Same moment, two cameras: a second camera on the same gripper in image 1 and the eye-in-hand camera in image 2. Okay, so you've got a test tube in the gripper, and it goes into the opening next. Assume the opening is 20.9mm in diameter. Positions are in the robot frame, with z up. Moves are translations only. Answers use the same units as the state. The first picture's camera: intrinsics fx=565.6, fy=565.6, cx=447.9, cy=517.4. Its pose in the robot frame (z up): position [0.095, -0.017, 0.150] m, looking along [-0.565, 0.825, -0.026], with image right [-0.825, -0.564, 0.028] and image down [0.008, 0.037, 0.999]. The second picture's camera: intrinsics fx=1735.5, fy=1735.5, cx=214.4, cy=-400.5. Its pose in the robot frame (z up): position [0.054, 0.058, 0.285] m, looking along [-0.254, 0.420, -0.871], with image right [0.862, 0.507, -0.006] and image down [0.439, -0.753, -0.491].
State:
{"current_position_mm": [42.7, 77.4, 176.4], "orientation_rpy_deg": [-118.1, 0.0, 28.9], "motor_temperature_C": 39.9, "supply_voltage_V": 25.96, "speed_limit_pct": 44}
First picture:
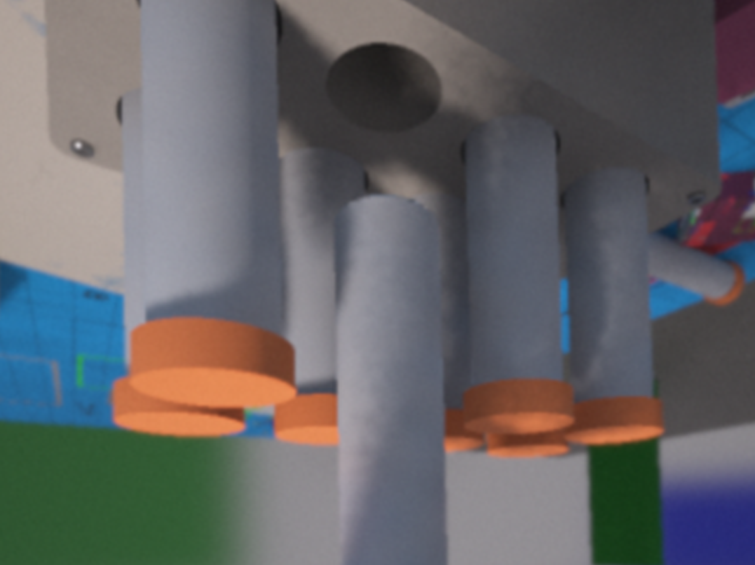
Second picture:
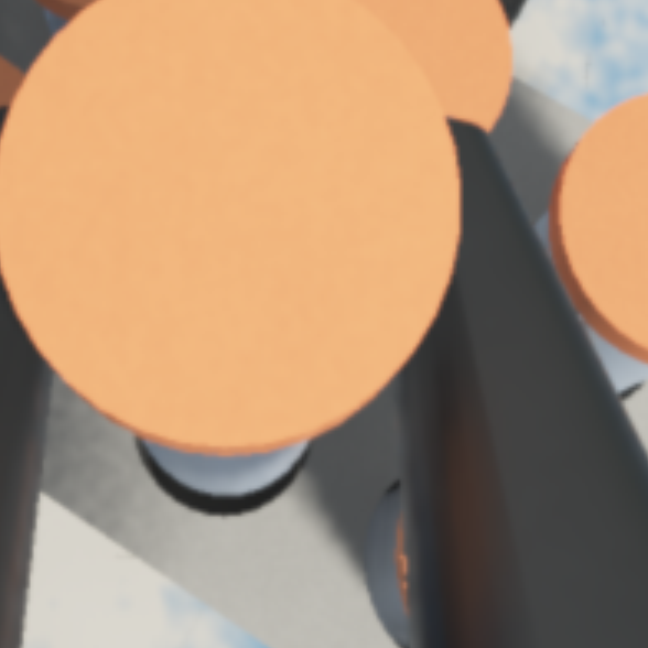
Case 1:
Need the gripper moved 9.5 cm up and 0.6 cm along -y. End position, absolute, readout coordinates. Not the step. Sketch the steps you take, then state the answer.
Now at [42.7, 77.4, 176.4]
Move by [0.0, -6.0, 95.0]
x: 42.7 + 0.0 = 42.7
y: 77.4 - 6.0 = 71.4
z: 176.4 + 95.0 = 271.4
So: [42.7, 71.4, 271.4]
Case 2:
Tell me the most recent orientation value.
[-118.1, 0.0, 28.9]
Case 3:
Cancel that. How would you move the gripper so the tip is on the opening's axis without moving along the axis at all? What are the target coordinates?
[42.6, 77.1, 176.4]
